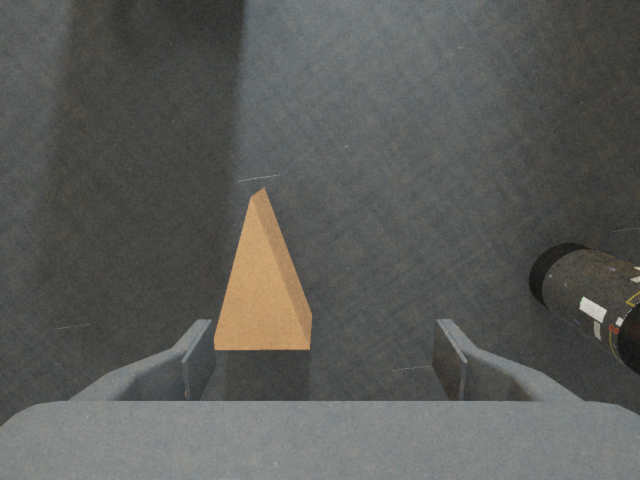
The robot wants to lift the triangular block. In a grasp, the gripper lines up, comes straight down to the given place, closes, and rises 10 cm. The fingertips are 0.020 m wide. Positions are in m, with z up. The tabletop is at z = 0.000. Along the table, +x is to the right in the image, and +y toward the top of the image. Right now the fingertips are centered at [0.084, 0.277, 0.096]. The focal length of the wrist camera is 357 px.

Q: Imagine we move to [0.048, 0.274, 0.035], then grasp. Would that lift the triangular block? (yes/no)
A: yes
